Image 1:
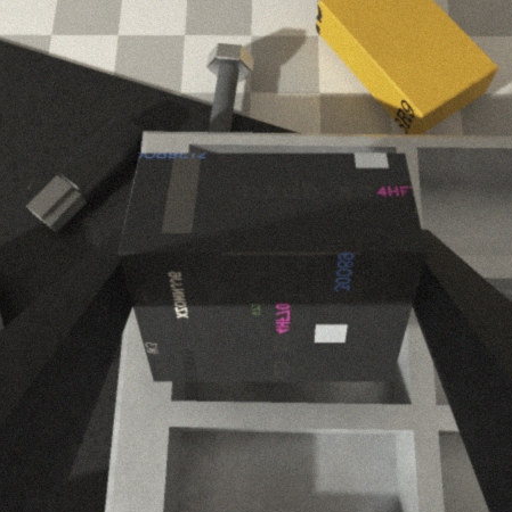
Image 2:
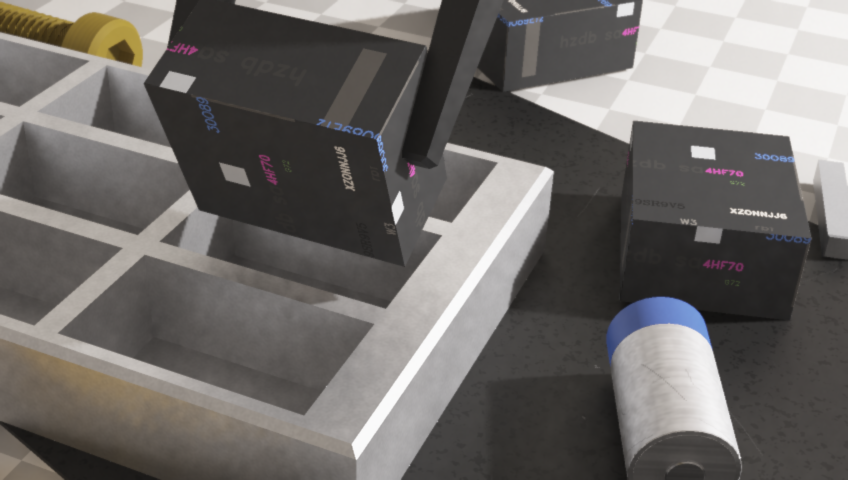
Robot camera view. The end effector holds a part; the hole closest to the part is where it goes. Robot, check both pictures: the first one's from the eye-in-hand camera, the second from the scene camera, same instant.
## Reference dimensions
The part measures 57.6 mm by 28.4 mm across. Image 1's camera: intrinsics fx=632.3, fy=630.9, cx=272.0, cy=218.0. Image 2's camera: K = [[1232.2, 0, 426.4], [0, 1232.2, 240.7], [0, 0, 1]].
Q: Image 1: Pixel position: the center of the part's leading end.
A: (272, 332)
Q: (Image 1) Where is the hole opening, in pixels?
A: (291, 336)
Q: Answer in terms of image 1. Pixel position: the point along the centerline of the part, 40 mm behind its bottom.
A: (272, 227)
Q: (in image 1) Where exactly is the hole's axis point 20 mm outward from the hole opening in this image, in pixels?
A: (293, 321)
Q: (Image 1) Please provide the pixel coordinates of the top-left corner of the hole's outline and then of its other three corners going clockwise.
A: (179, 273), (403, 276), (411, 404), (170, 400)
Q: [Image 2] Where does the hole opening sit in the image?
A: (302, 238)
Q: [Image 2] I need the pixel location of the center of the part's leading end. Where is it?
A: (322, 194)
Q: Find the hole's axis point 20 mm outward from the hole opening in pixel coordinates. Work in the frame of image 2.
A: (301, 173)
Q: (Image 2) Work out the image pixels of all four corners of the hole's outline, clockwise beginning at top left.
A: (159, 241), (230, 177), (442, 235), (386, 308)
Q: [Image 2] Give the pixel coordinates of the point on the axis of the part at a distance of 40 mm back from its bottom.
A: (291, 89)
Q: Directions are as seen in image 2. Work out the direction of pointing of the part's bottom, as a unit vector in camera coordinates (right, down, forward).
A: [0.11, 0.57, 0.81]
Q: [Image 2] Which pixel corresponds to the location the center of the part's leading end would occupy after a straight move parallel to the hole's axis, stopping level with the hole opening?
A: (322, 240)
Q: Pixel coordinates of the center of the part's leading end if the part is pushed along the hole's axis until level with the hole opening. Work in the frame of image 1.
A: (272, 341)
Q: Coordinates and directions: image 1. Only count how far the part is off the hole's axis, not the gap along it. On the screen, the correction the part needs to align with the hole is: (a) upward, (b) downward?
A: (a) upward
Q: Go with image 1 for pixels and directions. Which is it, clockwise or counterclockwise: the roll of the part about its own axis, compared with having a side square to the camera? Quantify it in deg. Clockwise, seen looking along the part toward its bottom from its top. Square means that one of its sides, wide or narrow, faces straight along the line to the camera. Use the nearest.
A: 0°
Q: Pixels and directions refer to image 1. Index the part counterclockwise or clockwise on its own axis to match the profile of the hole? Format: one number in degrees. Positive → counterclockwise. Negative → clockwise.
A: -1
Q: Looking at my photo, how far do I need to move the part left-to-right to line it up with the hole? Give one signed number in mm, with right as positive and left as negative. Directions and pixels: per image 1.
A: +5.2 mm
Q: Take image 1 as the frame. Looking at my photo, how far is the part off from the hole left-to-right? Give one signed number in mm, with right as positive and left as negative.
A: -5.2 mm
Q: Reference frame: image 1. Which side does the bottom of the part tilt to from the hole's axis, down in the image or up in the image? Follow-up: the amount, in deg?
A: Down, 22°
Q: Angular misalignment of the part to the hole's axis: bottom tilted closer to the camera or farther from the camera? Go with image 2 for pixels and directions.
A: Farther
